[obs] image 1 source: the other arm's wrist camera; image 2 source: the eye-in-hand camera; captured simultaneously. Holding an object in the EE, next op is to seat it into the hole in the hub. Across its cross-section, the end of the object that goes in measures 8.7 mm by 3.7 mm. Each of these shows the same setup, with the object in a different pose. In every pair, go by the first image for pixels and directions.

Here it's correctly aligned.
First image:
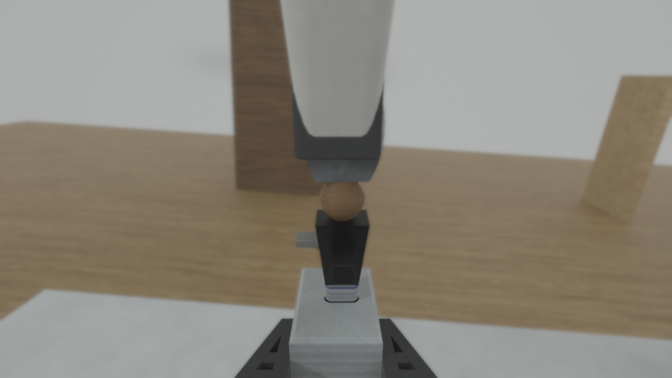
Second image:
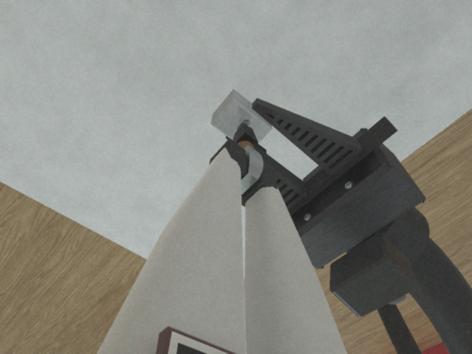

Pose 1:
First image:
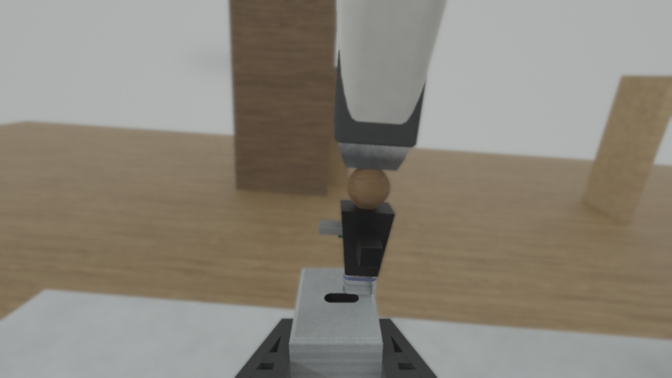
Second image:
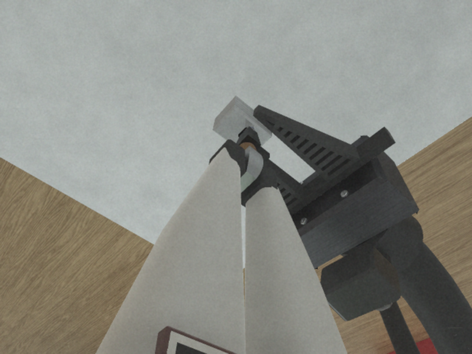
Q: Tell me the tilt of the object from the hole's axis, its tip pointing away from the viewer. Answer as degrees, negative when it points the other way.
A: -5
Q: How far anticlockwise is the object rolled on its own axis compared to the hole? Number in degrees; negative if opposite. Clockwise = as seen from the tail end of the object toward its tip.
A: 1
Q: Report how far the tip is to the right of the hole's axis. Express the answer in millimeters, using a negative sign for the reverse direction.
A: 4
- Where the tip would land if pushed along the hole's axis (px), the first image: [358, 297]

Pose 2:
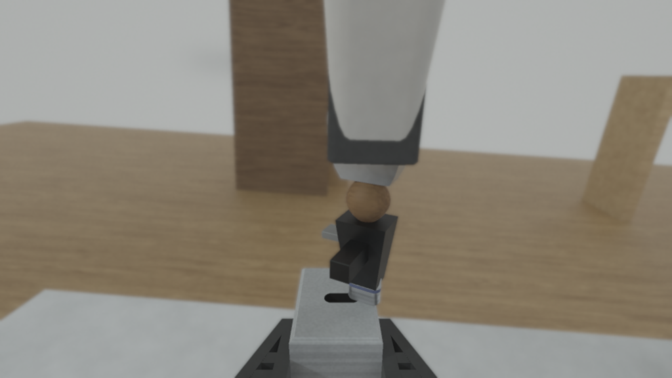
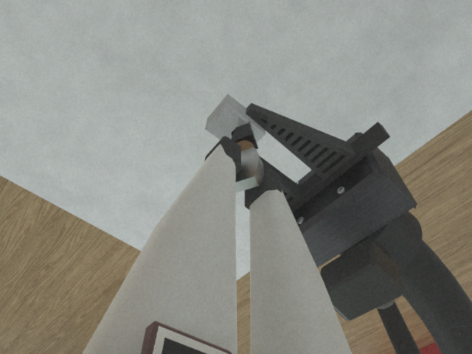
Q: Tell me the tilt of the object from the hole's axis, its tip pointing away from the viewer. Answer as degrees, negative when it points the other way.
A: 0
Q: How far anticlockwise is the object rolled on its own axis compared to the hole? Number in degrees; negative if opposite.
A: -28
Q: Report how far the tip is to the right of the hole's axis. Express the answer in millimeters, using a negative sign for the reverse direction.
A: 6
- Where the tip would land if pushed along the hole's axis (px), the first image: [363, 299]

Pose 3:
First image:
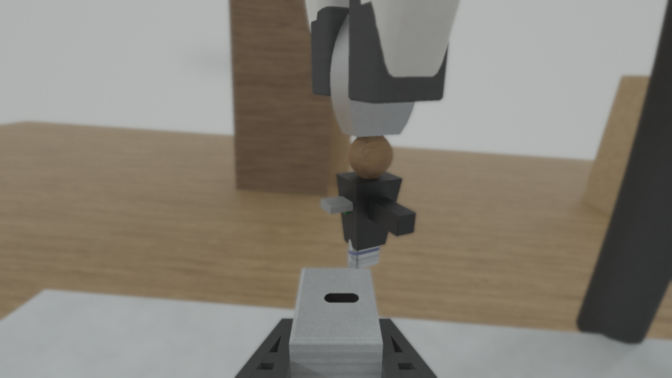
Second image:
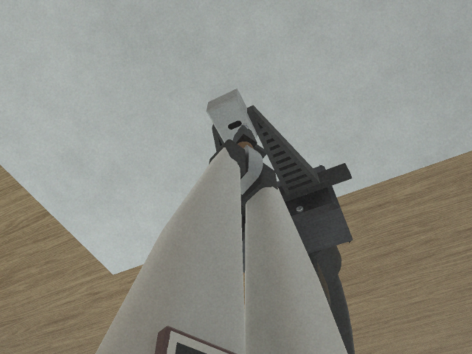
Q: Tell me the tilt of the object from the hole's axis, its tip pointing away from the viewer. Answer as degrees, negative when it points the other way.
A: -2
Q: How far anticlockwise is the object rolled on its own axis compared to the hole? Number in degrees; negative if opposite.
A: 28
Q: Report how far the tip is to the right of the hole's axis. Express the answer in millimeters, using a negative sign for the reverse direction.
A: 5
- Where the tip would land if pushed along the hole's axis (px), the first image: [362, 296]

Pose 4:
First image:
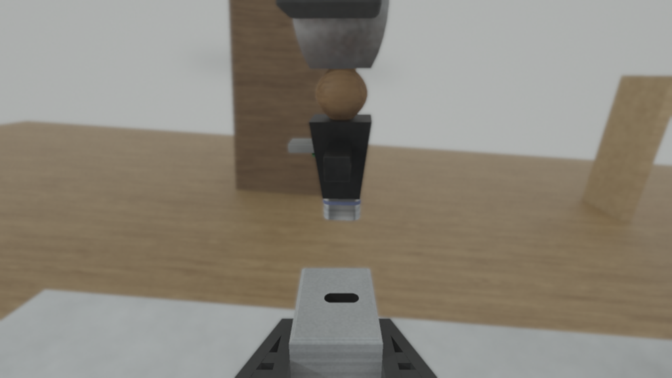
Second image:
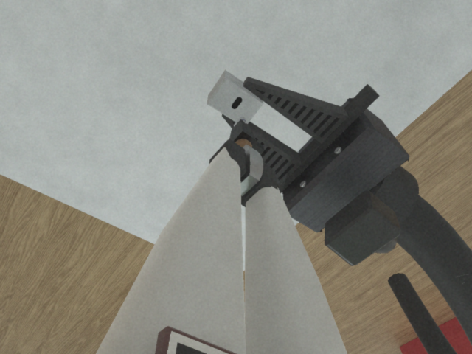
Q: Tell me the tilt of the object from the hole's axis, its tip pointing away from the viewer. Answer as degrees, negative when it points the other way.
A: 2
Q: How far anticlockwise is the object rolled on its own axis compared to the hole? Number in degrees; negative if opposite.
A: -4
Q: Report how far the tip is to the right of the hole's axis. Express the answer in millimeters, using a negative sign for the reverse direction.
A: 0
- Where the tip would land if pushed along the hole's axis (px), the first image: [341, 302]
